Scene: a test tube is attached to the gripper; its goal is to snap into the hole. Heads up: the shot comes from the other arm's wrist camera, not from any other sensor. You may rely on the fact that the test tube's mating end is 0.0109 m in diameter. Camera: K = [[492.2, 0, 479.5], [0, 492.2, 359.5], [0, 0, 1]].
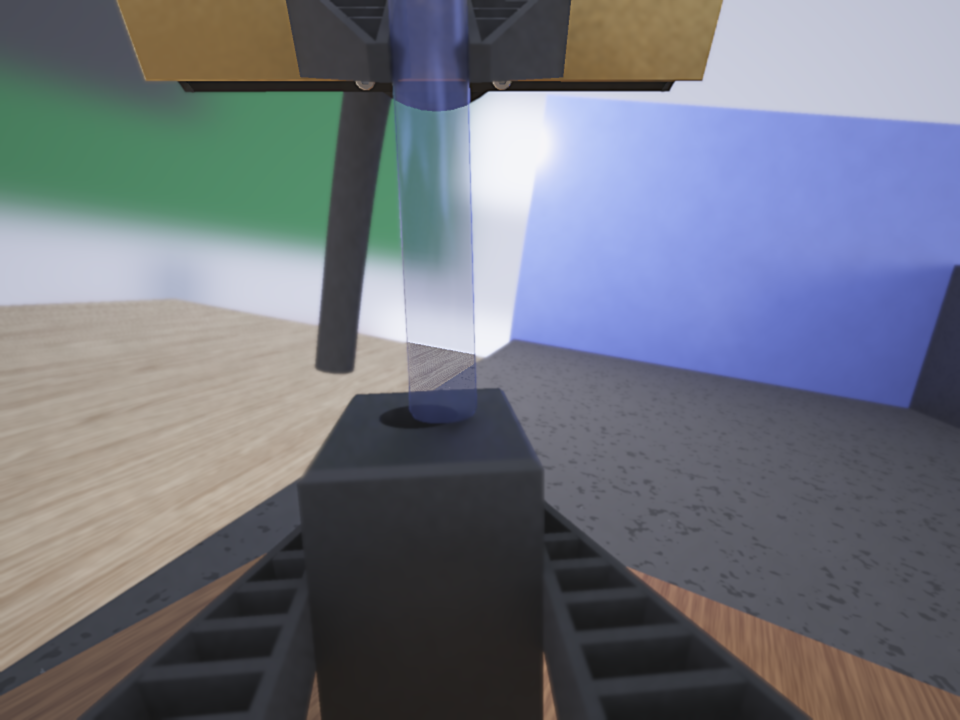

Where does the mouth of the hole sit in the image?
(418, 415)

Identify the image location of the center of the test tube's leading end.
(443, 413)

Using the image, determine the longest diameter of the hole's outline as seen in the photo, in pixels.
80 px

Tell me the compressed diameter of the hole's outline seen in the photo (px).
24 px

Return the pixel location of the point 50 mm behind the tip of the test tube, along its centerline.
(430, 76)

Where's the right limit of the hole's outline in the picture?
(458, 413)

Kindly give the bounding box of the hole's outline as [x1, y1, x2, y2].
[378, 404, 458, 428]

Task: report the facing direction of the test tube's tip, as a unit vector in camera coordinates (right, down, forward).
[0.02, 0.98, 0.20]

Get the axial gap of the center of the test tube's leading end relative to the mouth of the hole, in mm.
0.6 mm

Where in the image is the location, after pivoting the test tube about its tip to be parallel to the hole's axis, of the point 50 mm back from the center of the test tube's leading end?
(430, 76)

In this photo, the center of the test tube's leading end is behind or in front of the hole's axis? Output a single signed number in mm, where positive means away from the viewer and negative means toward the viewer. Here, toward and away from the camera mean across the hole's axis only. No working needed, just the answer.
-1.5
